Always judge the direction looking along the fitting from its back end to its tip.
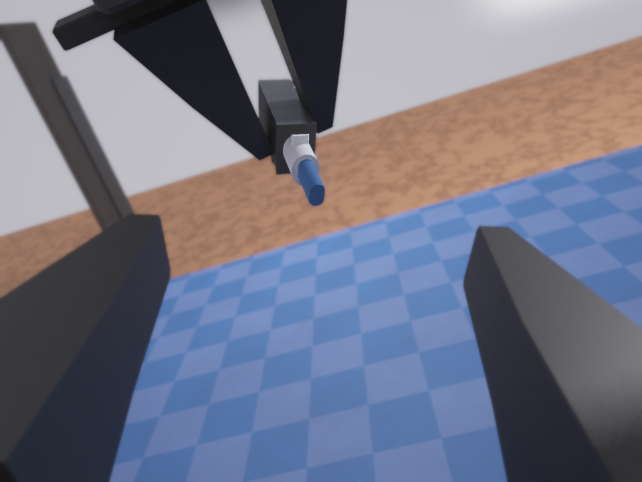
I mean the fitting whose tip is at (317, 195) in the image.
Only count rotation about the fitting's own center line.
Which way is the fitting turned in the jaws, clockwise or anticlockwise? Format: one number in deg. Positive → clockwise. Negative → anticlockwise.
-22
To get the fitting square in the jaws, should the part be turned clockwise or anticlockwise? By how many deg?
22 degrees clockwise
